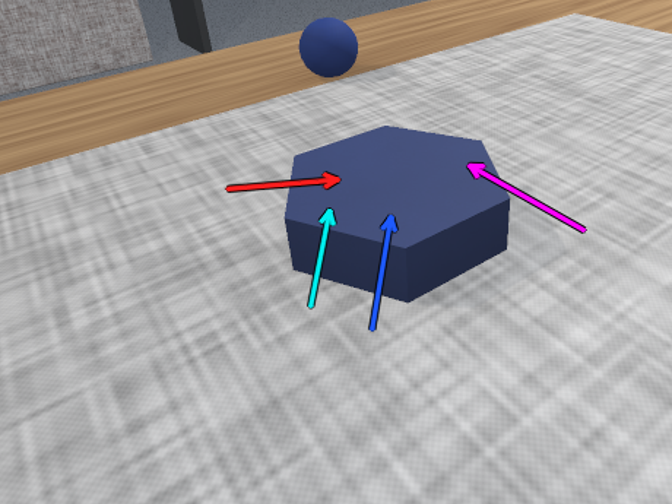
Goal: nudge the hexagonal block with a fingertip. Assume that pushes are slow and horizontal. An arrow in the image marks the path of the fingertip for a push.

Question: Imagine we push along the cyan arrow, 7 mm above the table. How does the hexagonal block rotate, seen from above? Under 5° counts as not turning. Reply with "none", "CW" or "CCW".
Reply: CW
